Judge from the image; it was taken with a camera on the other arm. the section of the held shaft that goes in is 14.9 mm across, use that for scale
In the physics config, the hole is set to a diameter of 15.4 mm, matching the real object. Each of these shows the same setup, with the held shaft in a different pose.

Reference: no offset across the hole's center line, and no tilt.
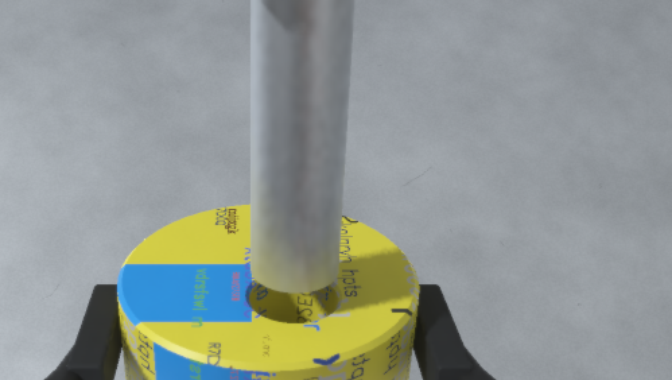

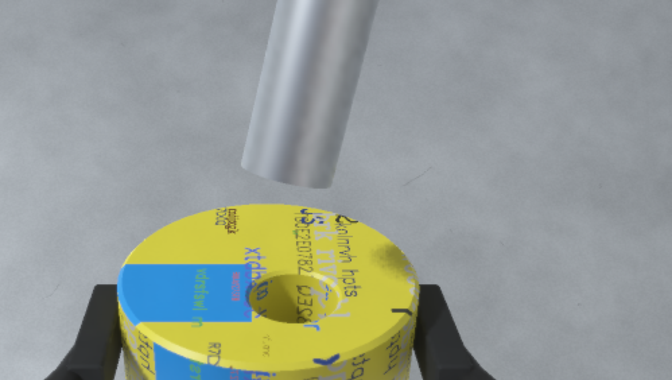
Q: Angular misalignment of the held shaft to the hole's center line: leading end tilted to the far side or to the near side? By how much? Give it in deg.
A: near side, 17°
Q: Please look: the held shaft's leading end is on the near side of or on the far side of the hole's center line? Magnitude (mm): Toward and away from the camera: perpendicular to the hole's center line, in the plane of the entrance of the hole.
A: far side, 1.0 mm
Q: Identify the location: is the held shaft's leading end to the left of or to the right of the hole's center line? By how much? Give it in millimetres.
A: left, 1.8 mm
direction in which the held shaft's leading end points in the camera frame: [-0.22, 0.92, 0.32]

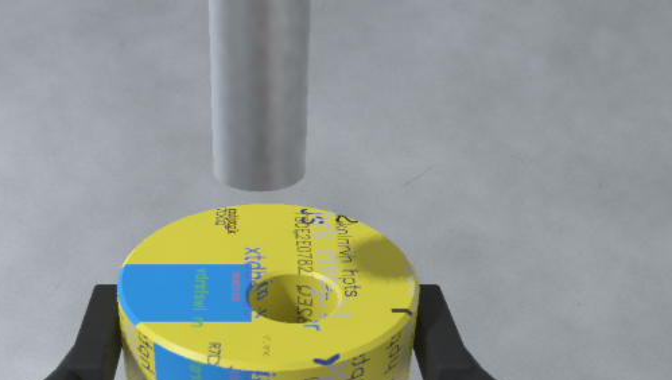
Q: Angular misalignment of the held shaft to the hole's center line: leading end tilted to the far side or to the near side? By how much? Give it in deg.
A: 0°
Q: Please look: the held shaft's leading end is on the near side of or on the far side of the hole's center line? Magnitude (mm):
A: far side, 3.1 mm
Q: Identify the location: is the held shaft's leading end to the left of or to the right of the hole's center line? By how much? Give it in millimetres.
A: left, 6.1 mm
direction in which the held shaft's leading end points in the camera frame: [0.00, 0.81, 0.58]

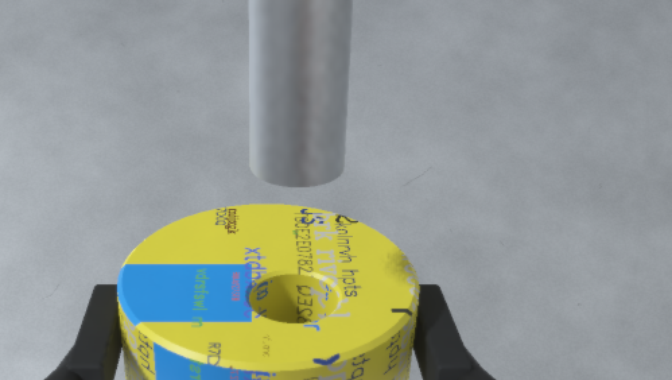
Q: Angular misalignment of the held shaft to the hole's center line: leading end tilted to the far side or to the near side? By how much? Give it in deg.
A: 0°
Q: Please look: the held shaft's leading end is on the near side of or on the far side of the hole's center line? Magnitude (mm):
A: far side, 0.1 mm
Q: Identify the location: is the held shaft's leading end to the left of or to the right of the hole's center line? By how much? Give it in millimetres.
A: left, 0.1 mm
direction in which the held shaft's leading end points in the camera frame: [0.01, 0.82, 0.58]

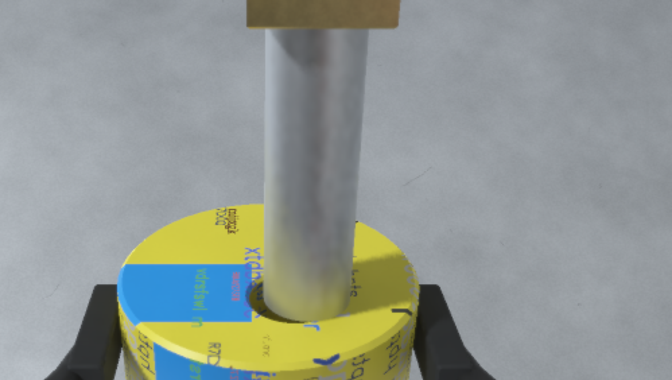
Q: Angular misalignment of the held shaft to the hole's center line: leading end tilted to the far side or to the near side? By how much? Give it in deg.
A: 0°
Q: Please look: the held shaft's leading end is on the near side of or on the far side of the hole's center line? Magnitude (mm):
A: near side, 0.5 mm
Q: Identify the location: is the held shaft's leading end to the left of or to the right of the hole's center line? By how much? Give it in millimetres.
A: right, 2.2 mm
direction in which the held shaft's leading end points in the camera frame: [0.00, 0.82, 0.58]

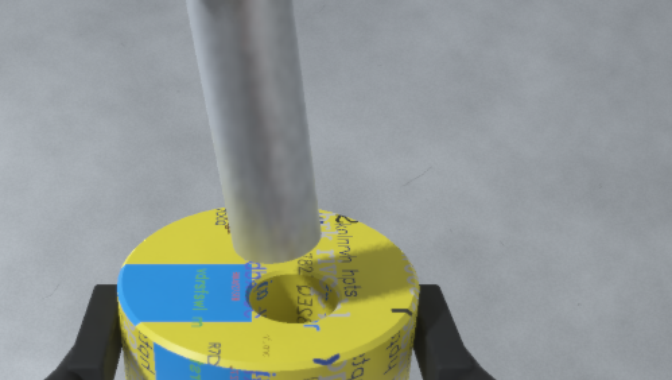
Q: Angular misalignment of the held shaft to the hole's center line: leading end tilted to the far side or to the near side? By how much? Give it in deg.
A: far side, 3°
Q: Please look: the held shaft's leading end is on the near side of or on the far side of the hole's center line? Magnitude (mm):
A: far side, 0.7 mm
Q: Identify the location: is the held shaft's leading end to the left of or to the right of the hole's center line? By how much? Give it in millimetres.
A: left, 3.1 mm
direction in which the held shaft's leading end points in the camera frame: [0.15, 0.78, 0.61]

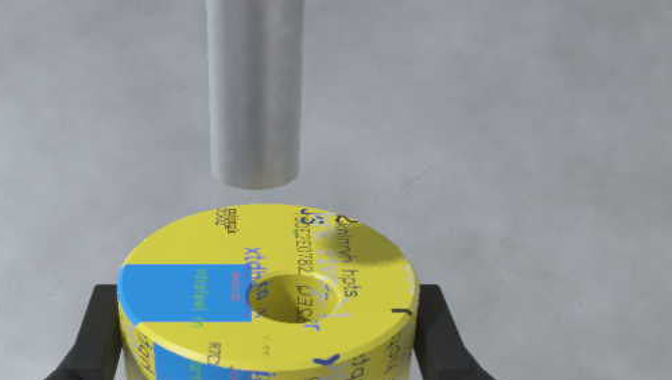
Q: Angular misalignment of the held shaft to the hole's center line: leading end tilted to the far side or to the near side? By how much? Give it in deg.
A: 0°
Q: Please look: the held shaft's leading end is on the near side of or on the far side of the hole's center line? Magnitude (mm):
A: far side, 9.1 mm
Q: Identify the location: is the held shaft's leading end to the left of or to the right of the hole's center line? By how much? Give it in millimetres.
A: left, 6.9 mm
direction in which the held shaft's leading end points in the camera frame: [0.00, 0.82, 0.58]
